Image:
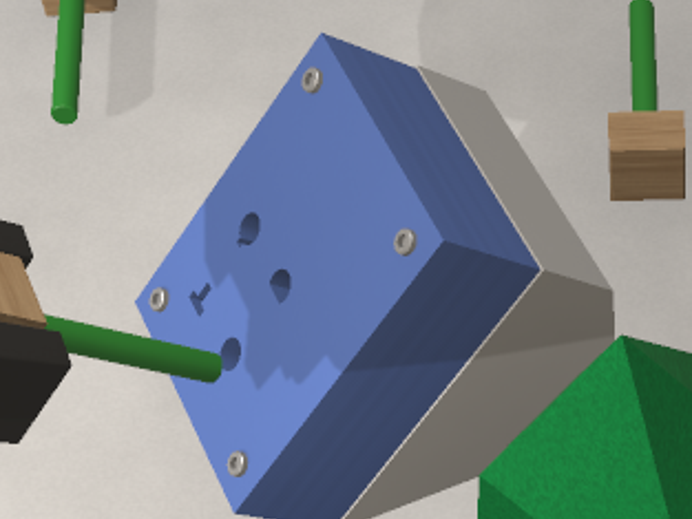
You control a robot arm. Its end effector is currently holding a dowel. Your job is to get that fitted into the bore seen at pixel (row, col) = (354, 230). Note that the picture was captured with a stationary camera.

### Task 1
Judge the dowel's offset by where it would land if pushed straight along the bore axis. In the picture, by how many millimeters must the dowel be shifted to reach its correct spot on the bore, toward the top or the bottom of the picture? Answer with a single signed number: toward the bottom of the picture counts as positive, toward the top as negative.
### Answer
-3 mm
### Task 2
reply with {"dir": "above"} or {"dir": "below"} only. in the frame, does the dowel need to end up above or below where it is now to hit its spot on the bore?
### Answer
{"dir": "above"}
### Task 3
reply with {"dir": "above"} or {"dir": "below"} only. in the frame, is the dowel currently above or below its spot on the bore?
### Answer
{"dir": "below"}
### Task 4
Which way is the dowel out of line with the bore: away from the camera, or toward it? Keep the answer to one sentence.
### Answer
It is out of line toward the camera.
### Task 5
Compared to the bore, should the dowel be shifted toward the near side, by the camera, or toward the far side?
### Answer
Toward the far side, 7 mm.
